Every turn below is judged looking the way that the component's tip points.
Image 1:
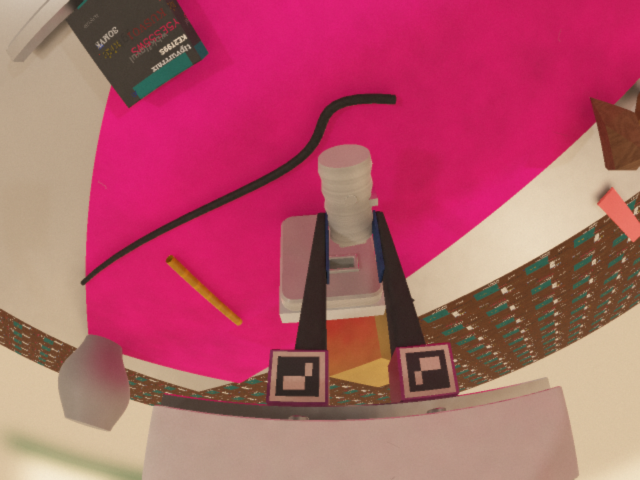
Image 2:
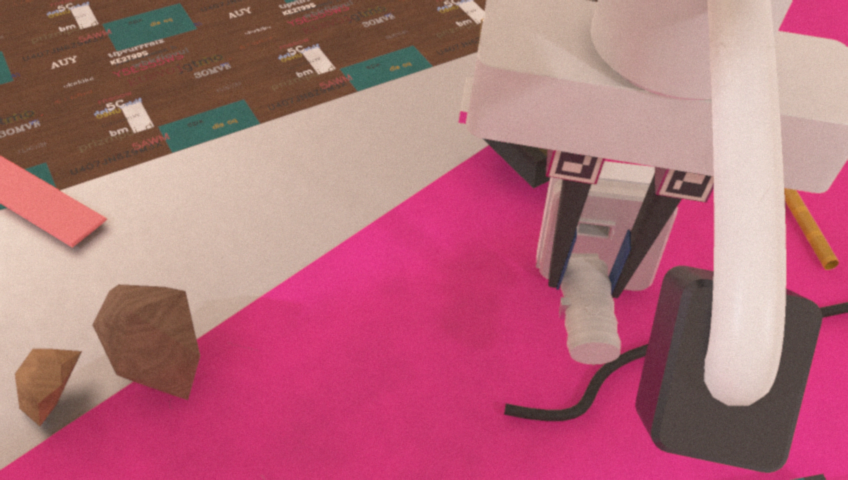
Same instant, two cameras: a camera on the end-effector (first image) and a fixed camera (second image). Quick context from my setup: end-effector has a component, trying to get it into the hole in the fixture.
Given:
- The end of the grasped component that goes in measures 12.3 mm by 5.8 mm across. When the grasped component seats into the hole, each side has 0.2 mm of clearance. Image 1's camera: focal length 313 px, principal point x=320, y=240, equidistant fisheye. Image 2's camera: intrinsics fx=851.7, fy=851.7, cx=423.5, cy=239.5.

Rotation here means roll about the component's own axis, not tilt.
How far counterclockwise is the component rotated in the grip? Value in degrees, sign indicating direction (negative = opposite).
8
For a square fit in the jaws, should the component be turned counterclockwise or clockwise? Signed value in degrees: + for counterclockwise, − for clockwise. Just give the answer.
-8
